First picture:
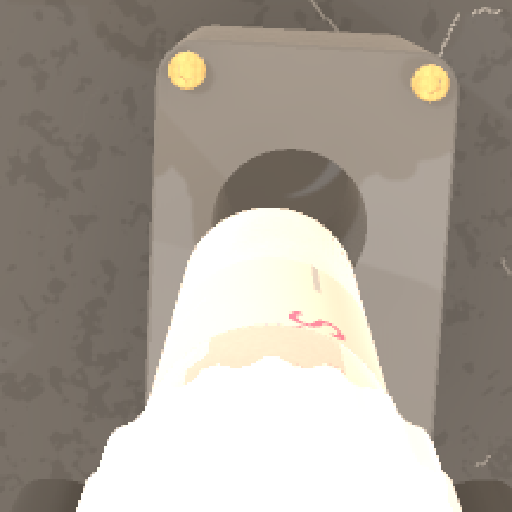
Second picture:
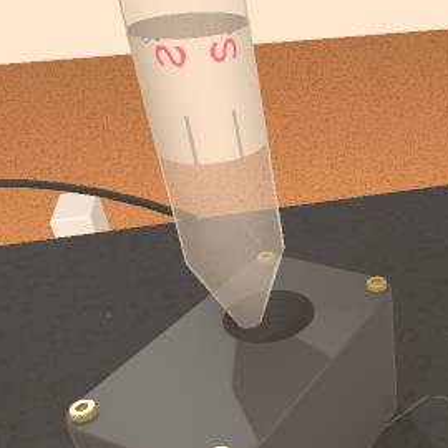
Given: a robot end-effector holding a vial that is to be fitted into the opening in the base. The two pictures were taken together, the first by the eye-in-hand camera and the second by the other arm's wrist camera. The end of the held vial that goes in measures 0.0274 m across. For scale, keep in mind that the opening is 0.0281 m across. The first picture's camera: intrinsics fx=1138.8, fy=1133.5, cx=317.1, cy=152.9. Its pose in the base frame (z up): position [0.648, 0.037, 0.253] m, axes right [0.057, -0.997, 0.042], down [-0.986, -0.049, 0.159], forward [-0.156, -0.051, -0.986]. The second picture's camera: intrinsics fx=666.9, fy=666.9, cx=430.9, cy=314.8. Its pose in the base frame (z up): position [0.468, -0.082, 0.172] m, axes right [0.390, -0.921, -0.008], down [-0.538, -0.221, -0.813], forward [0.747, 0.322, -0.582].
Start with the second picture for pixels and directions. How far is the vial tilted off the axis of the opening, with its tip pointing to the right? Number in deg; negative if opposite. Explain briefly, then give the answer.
Tip at [249, 321]
50 mm back along its center line: [217, 166]
If it were straight, that would be at [217, 166]
The difference has a component of 0.0 px to the right
At about 3.98 px/mm, that's 0.0 / 3.98 = 0.0 mm
Its back end leans asin(0.0 / 50) = 0° that way
Answer: 0
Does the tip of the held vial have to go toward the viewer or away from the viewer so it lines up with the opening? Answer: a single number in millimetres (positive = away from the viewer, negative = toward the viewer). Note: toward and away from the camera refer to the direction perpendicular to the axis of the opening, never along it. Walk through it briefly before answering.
The second picture: tip at [249, 321], opening at [269, 315]
The first picture: tip at [269, 253], opening at [289, 225]
Let g be the gap along the axis, d the offset away from the second picture's camera, and s the offset to the right in the second picture
s ≈ -6.0 mm
In the second picture it looks -0.9 mm out along the axis: 0.83 g + 0.56 d + 0.01 s = -0.9
In the first picture it looks 4.7 mm out along the axis: 0.22 g - 0.81 d - 0.54 s = 4.7
Solving: g = 0.2 mm, d = -1.8 mm
Answer: +1.8
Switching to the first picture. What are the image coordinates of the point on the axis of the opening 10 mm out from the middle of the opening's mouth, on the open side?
[290, 238]
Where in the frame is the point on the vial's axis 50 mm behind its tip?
[269, 342]
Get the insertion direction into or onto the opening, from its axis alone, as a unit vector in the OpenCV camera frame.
[-0.04, -0.16, 0.99]
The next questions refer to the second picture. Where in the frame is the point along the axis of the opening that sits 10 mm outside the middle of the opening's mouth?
[264, 288]
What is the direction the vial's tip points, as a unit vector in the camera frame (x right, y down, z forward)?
[0.01, 0.81, 0.58]
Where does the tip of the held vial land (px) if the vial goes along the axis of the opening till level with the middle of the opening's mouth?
[249, 321]
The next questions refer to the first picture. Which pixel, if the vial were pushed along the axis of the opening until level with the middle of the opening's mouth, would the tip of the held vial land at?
[269, 253]
